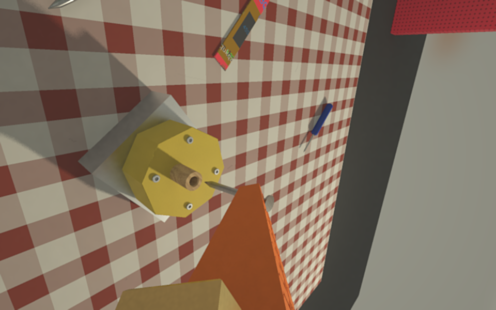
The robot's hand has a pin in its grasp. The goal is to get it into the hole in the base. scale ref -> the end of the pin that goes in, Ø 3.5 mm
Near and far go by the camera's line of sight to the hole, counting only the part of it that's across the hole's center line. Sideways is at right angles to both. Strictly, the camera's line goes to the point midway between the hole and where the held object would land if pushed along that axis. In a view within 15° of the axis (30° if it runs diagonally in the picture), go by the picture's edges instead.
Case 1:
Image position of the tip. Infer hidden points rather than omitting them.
[204, 181]
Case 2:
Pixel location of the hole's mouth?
[194, 181]
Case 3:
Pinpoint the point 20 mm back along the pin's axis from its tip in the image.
[231, 191]
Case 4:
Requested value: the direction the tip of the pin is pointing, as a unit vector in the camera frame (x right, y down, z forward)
[-0.79, -0.16, 0.60]
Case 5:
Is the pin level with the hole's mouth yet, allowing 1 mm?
No
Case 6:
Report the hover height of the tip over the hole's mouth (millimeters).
4.5
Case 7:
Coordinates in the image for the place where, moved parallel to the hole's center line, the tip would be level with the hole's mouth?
[199, 179]
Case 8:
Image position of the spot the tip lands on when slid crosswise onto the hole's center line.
[199, 184]
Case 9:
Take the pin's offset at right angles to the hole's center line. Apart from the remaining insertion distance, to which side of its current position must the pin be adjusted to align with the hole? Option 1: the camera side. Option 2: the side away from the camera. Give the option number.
1
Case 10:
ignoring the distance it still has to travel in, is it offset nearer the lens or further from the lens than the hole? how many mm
further from the lens, 2.9 mm
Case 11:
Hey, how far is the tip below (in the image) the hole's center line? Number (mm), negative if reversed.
-2.5
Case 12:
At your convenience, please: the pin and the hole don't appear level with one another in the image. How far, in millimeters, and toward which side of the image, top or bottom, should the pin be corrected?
Toward the bottom, 2.5 mm
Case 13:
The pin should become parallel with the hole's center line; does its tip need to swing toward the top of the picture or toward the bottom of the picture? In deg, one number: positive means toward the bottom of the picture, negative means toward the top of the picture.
-7
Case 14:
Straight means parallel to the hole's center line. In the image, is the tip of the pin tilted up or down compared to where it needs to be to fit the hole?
down
